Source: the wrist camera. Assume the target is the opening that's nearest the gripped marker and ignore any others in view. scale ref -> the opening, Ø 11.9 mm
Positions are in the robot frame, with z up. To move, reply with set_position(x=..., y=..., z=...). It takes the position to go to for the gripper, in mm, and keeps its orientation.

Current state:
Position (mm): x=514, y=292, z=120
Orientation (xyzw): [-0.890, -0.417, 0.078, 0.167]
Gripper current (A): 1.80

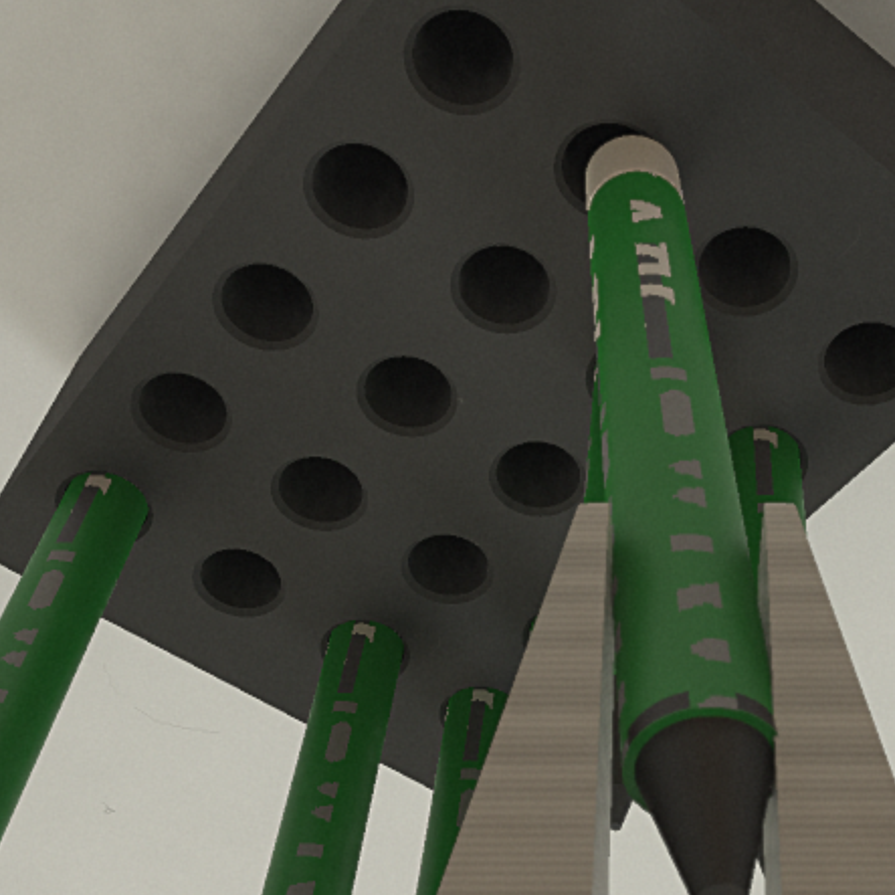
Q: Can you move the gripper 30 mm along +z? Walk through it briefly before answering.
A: Now at x=514, y=292, z=120
Move by x=0, y=0, z=30
x: 514 + 0 = 514
y: 292 + 0 = 292
z: 120 + 30 = 150
=> set_position(x=514, y=292, z=150)
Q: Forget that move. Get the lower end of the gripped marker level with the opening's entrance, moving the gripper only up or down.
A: set_position(x=514, y=292, z=119)
